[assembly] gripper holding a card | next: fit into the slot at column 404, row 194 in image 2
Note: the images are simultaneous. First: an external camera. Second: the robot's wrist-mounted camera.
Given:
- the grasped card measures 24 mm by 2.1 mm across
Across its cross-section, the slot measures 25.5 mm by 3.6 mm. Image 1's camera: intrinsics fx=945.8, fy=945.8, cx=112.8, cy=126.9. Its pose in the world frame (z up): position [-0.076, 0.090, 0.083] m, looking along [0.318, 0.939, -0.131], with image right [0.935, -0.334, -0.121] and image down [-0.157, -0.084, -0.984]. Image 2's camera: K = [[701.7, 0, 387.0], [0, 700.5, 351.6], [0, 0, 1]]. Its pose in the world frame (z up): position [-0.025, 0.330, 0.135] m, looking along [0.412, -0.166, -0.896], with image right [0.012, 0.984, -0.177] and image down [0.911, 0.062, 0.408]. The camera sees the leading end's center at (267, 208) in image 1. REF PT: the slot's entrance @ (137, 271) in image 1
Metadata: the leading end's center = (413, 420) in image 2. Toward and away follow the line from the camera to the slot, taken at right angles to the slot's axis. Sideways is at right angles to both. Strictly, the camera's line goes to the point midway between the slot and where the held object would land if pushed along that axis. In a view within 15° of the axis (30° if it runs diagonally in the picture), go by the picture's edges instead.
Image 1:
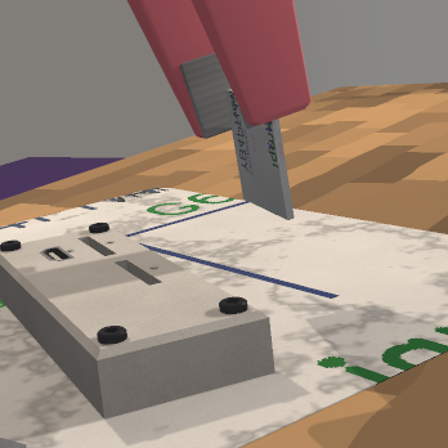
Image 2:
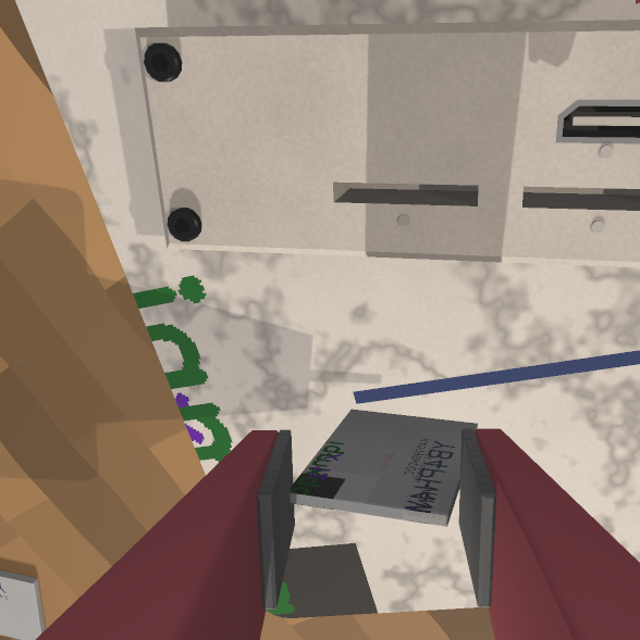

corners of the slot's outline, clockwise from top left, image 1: (113, 262), (126, 259), (162, 282), (149, 285)
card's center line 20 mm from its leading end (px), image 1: (256, 138)
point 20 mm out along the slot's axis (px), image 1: (127, 195)
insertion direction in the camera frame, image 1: [0.12, 0.98, 0.13]
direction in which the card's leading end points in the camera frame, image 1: [0.19, 0.95, 0.23]
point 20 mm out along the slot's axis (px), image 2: (383, 221)
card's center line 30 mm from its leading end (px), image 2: (368, 502)
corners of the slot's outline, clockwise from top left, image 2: (332, 182), (478, 185), (477, 206), (333, 202)
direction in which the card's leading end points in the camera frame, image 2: [0.25, -0.31, 0.92]
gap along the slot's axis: 8 mm
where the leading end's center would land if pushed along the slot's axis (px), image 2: (419, 399)
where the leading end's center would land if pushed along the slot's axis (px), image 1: (270, 238)
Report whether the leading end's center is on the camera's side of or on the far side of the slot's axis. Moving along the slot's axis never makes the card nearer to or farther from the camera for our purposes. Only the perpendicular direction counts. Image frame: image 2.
far side
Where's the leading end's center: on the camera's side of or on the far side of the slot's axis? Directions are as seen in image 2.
far side
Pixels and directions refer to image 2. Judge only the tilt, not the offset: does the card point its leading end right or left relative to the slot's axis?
right
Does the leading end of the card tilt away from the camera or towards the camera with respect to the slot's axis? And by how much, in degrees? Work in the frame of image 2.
away, 4 degrees
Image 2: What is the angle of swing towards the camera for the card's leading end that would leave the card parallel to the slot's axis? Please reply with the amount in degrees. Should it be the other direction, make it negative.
4
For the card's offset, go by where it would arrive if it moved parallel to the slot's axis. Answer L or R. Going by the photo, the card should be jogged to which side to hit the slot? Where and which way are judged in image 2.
L
